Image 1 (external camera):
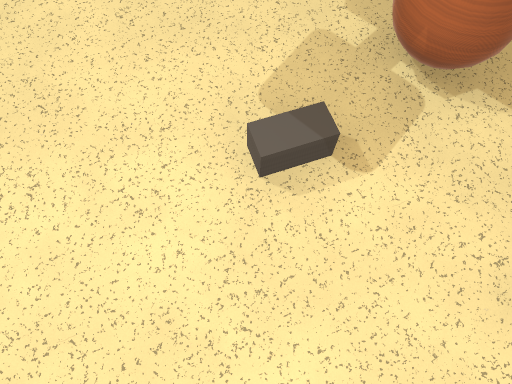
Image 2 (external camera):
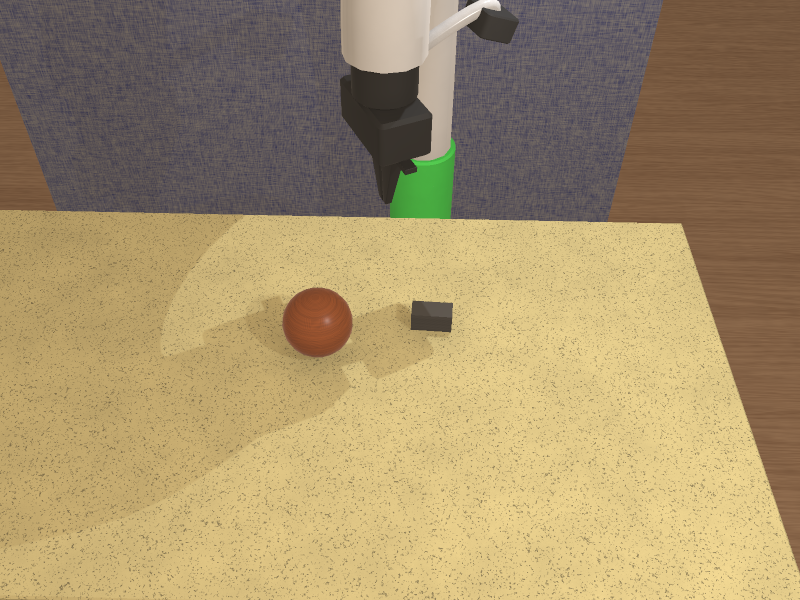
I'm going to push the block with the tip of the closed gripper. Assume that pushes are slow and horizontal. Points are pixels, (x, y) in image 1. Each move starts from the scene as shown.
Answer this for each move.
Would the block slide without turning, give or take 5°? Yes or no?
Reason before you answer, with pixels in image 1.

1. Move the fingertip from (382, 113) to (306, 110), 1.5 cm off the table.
Center of mass: (291, 139)
Looking along the push, its line passes 1.8 cm right of the center of mass.
Pushing on the right turns it counterclockwise.
Answer: No

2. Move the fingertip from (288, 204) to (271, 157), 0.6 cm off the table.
Center of mass: (291, 139)
Looking along the push, its line passes 1.3 cm left of the center of mass.
Pushing on the left turns it clockwise.
Answer: No
